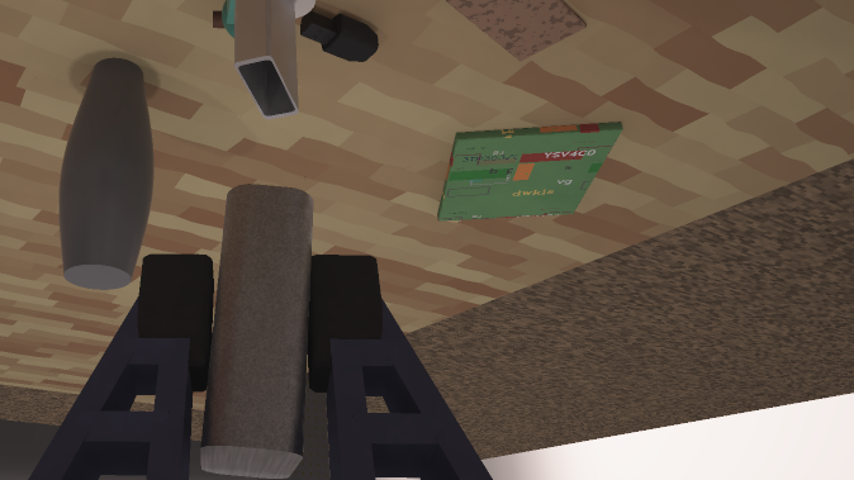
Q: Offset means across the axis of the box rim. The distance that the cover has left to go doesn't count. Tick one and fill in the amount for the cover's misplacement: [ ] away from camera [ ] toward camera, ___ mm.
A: Toward camera, 3.4 mm

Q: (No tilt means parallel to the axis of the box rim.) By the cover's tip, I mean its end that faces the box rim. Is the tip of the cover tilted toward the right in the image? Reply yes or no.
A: yes

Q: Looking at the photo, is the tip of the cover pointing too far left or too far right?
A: It's pointing too far right.

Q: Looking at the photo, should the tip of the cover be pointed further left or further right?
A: It should be pointed further left.

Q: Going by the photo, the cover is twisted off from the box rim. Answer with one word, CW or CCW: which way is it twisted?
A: CW

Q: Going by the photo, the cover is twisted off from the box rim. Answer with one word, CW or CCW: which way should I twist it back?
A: CCW

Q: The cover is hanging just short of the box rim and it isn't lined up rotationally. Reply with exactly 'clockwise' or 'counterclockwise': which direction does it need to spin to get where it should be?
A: counterclockwise

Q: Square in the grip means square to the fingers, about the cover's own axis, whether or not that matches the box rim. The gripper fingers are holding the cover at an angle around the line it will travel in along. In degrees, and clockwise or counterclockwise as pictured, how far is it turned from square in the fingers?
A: 3 degrees, clockwise
